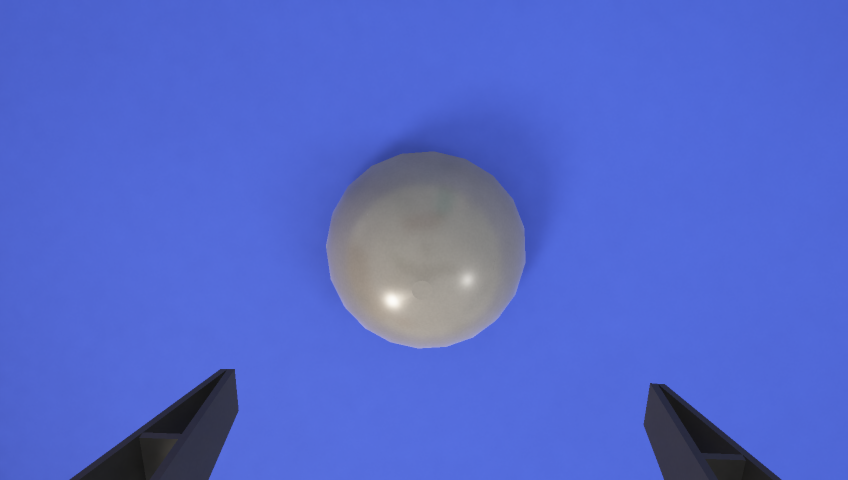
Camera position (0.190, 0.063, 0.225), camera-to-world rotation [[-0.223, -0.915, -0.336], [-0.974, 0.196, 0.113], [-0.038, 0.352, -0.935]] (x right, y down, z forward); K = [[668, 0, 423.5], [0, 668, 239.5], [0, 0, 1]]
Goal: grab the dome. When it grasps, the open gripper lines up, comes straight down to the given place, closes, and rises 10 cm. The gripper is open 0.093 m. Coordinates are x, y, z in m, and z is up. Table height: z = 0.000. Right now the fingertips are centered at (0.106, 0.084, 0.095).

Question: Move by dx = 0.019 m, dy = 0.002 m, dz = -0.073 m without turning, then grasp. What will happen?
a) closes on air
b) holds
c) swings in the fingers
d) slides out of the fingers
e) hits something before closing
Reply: d
